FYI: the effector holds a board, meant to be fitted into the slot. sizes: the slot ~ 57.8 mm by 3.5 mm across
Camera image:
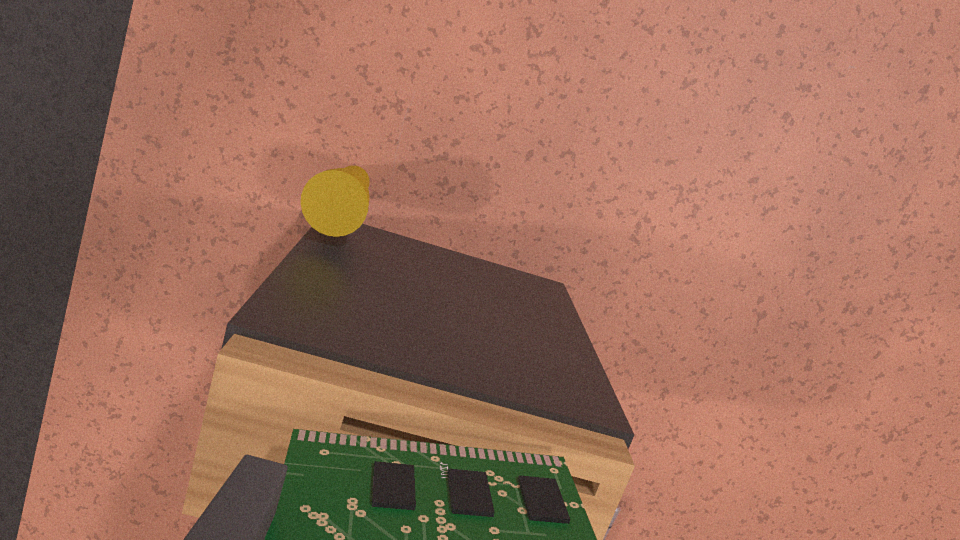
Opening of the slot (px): [472, 457]
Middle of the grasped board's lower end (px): [432, 445]
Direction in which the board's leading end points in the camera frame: [-0.11, -0.32, 0.94]
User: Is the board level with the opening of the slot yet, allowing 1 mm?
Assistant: No
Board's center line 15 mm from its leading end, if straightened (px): [429, 489]
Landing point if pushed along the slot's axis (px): [433, 431]
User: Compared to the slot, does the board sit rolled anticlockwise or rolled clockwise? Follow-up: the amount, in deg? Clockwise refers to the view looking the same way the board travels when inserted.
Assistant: Anticlockwise, 7°
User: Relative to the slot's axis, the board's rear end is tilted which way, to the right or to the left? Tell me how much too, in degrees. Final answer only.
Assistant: Right, 5°
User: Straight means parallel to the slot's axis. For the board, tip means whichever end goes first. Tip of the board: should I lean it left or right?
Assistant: Right.
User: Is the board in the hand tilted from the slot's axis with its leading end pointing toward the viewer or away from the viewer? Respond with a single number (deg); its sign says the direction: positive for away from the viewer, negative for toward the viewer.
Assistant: -1
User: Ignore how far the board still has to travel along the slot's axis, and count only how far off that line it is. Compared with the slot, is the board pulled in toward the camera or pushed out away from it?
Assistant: Pulled in
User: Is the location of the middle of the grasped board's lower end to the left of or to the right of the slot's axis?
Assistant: Left
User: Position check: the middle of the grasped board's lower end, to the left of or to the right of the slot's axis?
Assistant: Left
